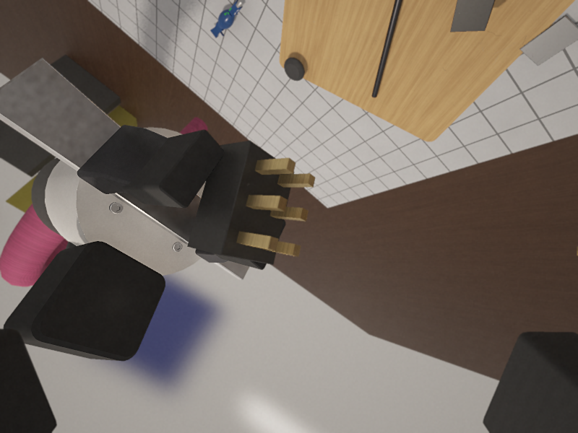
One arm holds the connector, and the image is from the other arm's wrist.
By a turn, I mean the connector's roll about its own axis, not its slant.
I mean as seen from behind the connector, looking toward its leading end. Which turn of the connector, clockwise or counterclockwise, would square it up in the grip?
Counterclockwise
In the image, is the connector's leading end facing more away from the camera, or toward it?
Toward
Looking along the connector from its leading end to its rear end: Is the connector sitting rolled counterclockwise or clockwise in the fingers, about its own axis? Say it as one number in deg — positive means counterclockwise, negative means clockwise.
20
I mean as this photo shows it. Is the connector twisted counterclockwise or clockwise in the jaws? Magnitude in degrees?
Counterclockwise, 20°
